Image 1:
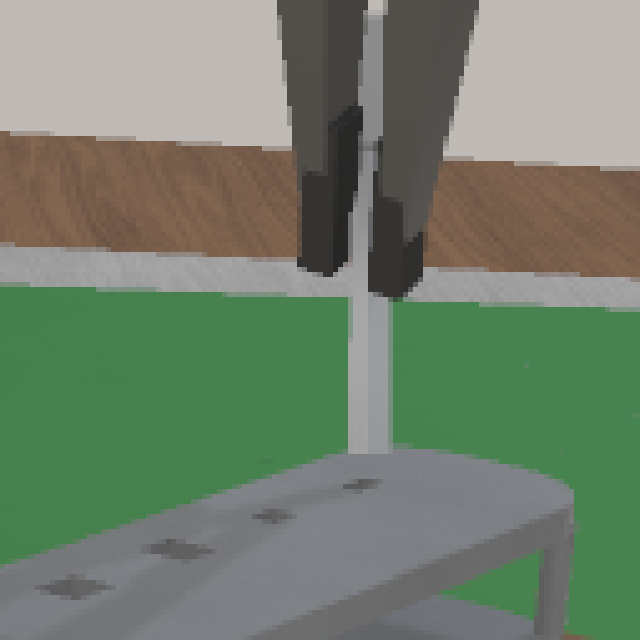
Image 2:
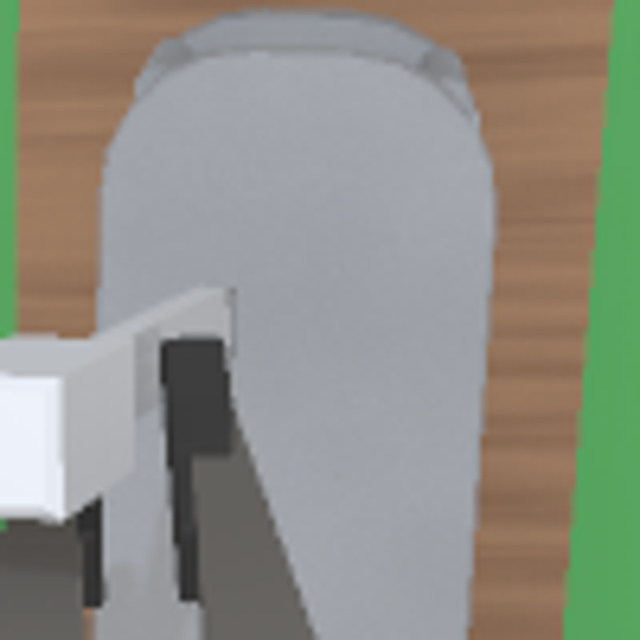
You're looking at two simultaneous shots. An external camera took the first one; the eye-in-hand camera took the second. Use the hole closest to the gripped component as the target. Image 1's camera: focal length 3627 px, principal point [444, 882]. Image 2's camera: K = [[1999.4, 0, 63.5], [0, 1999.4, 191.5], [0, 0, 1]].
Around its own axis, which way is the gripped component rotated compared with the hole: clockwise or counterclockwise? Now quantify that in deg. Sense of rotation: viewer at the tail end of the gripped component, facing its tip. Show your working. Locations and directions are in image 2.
Across its tip, its midline runs from [213, 286] to [213, 358]
Matched to the hole, that would run from [215, 286] to [211, 358]
So it's rolled about 4° counterclockwise
Final answer: counterclockwise, 4°

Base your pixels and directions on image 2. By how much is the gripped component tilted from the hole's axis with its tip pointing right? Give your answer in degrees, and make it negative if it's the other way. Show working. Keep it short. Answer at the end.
Tip at [213, 322]
50 mm back along its center line: [61, 408]
If it were straight, that would be at [169, 511]
The difference has a component of 128.5 px left
At about 12.3 px/mm, that's 128.5 / 12.3 = 10.4 mm
Its tail end leans asin(10.4 / 50) = 12° that way, so its tip points right
Final answer: 12

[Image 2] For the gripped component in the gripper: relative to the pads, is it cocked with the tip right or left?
right

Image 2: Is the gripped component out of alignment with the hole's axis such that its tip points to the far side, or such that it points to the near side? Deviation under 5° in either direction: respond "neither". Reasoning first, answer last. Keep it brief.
Tip at [213, 322]
50 mm back along its center line: [61, 408]
If it were straight, that would be at [169, 511]
The difference has a component of 67.4 px to the near side
At about 11.42 px/mm, that's 67.4 / 11.42 = 5.9 mm
Its tail end leans asin(5.9 / 50) = 7° that way, so its tip points to the far side
Final answer: far side

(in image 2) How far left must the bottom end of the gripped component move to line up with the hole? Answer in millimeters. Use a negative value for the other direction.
-0.4

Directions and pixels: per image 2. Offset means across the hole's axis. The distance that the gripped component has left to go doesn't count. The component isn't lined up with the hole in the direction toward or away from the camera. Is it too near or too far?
Too near

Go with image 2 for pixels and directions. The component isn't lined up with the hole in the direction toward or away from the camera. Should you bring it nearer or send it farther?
Farther
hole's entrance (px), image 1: [362, 484]
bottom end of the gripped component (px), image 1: [369, 453]
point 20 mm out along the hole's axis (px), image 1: [373, 358]
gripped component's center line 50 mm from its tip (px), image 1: [370, 125]
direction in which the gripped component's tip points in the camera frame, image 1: [-0.01, 0.99, 0.14]
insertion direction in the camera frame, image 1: [-0.09, 0.93, 0.36]
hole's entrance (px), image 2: [217, 323]
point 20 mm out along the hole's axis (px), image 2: [203, 385]
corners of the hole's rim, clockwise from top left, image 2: [201, 286], [235, 288], [233, 358], [199, 356]
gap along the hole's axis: 4.7 mm
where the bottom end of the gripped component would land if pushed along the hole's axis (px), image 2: [216, 309]
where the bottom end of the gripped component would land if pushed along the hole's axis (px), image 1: [366, 482]
